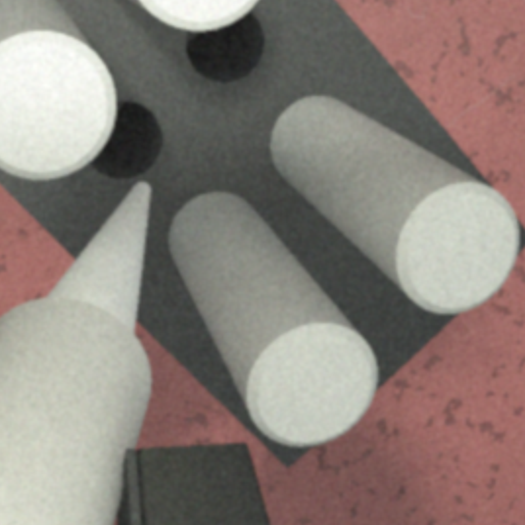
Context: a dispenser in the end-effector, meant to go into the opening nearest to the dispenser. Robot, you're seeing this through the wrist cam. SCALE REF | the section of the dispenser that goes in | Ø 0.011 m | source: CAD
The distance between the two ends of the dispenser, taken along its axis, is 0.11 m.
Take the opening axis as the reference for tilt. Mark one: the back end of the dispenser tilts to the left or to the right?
left
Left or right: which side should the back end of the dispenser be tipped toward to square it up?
Right
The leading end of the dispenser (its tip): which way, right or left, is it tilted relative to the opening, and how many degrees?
Right, 14.8°
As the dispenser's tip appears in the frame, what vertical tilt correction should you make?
Tip tilted down
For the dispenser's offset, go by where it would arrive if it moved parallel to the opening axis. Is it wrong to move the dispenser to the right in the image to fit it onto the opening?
No
